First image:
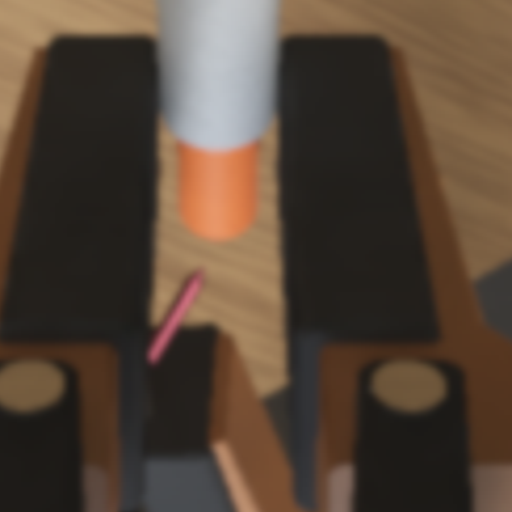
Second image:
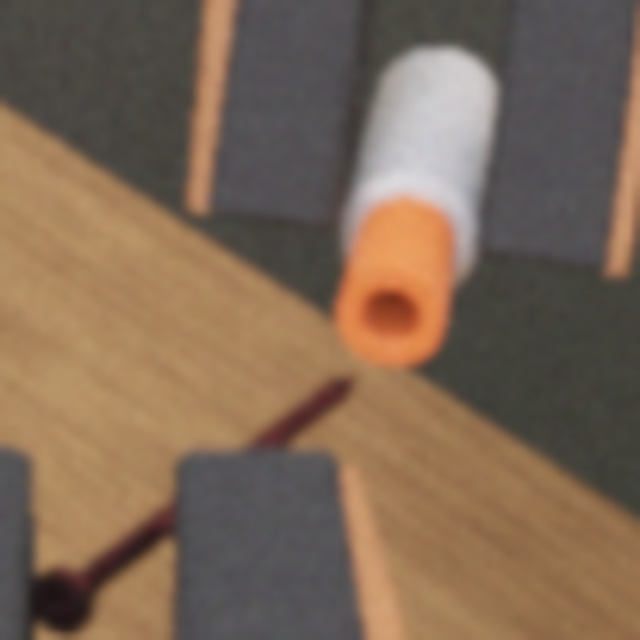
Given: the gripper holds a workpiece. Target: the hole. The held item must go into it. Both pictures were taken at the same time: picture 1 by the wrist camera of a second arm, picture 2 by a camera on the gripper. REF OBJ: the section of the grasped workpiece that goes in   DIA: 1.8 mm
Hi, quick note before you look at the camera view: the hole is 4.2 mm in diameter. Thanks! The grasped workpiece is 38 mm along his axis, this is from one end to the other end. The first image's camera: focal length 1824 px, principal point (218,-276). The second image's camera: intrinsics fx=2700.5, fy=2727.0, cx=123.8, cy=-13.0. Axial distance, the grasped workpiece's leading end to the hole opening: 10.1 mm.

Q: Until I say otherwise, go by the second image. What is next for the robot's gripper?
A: Tilt the workpiece's back end 20° right, pivoting on its leading end. Move the workpiece 1 mm right. Then guide it straight in.
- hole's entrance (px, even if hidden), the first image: (218,204)
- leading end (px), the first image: (203,267)
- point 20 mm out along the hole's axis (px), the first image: (218,326)
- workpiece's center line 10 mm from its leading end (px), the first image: (169,323)
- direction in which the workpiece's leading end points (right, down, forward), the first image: [0.35, -0.73, -0.58]
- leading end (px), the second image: (355,376)
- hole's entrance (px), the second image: (390,317)
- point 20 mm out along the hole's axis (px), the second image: (361,444)
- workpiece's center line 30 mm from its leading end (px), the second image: (130,549)
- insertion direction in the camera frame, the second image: [0.19, -0.30, 0.94]
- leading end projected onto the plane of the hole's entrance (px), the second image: (370,315)
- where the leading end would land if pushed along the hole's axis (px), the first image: (202,203)

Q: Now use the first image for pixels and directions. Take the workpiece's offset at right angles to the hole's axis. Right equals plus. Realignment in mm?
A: 1 mm
